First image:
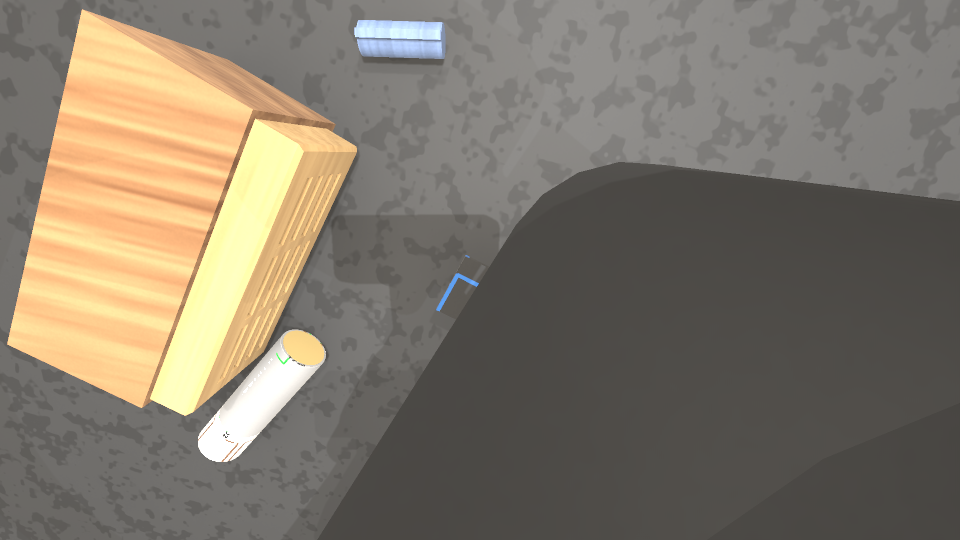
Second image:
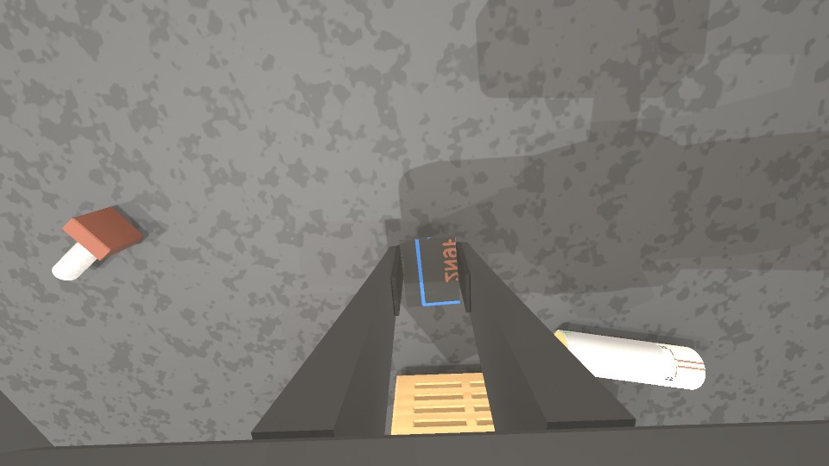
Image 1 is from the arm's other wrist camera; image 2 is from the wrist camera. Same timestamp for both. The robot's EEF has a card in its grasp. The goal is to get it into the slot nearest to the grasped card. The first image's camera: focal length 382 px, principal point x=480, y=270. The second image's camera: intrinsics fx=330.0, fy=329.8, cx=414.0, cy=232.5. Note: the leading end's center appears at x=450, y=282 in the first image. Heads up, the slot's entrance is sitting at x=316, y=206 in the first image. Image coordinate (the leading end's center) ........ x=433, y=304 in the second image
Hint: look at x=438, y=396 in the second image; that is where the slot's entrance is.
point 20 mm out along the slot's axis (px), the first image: x=366, y=235
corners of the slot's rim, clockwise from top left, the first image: x=328, y=176, x=331, y=176, x=304, y=234, x=301, y=236
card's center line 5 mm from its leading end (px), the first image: x=462, y=288
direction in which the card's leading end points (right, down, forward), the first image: [-0.88, -0.45, -0.16]
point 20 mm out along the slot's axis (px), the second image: x=436, y=365
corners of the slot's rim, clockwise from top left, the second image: x=415, y=395, x=462, y=394, x=462, y=398, x=414, y=399
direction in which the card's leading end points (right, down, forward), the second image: [0.10, 0.95, 0.28]
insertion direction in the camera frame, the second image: [0.07, 0.94, 0.34]
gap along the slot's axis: 0.055 m
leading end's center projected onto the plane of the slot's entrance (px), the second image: x=438, y=396
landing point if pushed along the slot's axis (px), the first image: x=316, y=206
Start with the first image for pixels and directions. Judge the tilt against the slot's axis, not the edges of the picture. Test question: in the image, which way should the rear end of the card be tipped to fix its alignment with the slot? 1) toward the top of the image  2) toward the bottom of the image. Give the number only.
2
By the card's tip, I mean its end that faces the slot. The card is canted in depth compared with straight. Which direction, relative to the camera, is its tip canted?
Toward the camera
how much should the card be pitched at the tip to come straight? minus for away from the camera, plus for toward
-2°
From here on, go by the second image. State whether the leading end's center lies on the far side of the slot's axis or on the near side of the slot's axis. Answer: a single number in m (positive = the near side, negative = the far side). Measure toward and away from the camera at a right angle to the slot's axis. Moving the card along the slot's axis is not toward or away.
0.000
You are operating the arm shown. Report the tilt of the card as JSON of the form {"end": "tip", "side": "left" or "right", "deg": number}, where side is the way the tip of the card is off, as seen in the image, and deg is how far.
{"end": "tip", "side": "right", "deg": 2}
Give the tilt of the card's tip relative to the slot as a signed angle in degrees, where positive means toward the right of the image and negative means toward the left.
+2°
